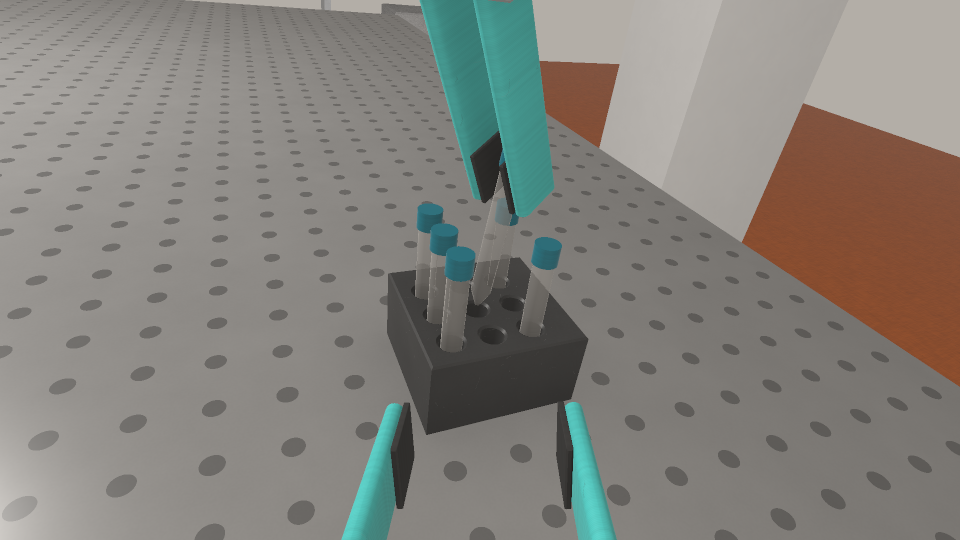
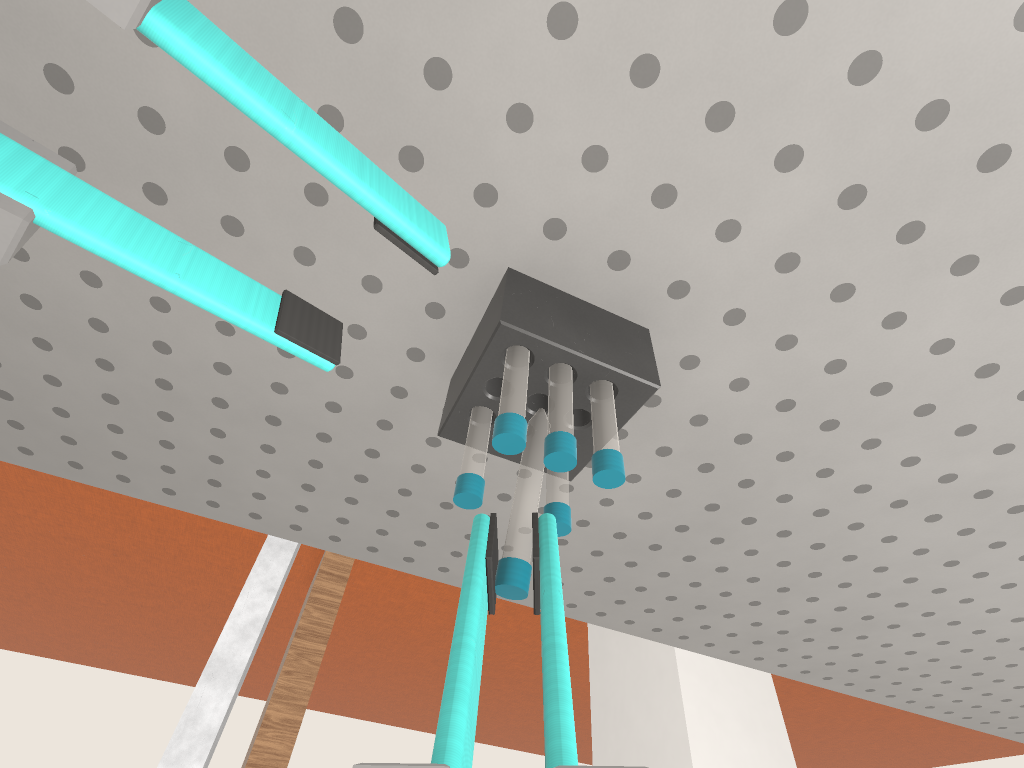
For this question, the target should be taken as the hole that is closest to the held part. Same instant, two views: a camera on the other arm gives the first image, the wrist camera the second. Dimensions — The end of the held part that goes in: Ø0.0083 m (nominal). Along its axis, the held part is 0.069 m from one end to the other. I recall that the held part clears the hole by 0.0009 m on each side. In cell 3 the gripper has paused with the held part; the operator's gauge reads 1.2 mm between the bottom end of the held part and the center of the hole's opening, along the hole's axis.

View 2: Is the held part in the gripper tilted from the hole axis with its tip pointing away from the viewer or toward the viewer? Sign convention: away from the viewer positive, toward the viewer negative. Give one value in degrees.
-2
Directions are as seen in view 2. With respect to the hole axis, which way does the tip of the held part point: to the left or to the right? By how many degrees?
5° right
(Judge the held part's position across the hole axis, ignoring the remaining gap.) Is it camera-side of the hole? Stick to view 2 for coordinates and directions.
No.
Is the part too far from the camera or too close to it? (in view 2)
Too far from the camera, by 1.5 mm.
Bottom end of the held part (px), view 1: [477, 303]
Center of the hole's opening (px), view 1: [476, 308]
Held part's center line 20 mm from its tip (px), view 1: [487, 264]
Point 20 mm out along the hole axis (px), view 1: [481, 268]
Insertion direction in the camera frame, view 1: [-0.11, 0.84, 0.54]
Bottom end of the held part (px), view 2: [541, 410]
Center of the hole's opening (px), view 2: [539, 404]
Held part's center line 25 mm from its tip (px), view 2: [532, 463]
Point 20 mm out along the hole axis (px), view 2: [537, 445]
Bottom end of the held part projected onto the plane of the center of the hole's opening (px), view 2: [541, 407]
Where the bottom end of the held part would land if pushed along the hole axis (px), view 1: [476, 306]
